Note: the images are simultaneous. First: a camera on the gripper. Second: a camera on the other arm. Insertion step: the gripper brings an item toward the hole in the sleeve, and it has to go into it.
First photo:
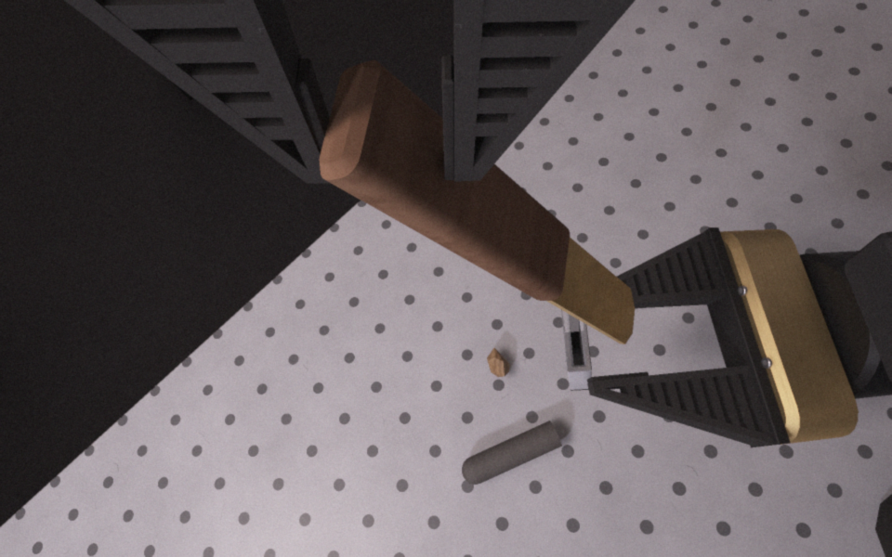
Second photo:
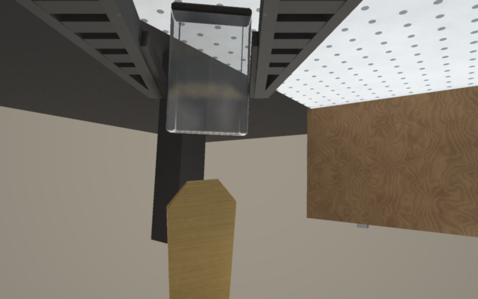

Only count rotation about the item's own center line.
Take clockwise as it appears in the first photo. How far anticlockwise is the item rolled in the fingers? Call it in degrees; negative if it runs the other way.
-13

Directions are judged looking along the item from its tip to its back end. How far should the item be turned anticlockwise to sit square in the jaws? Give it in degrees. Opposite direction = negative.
-13
